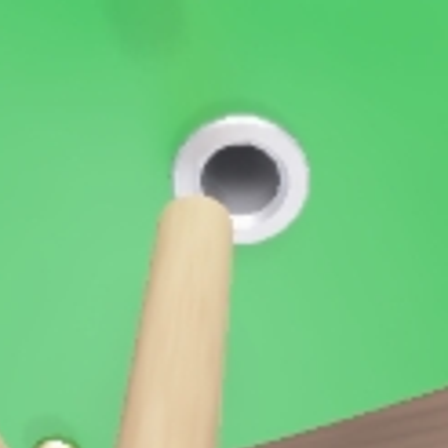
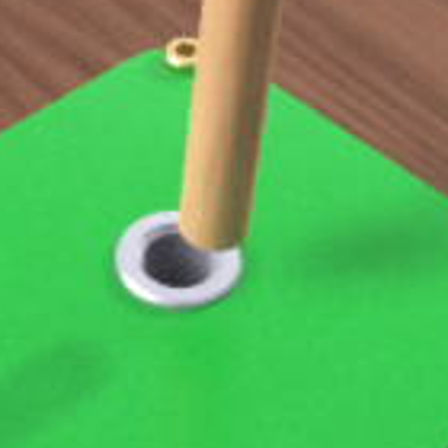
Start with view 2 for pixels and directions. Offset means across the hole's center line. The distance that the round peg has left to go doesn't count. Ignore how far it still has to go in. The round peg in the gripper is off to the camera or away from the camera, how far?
To the camera, 3.3 mm.
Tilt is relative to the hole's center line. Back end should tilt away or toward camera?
away
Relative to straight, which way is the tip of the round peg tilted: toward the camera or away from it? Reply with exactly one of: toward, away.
away
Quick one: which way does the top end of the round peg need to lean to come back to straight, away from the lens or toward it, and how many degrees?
Away from the lens, 2.4°
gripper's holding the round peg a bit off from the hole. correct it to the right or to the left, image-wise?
to the left
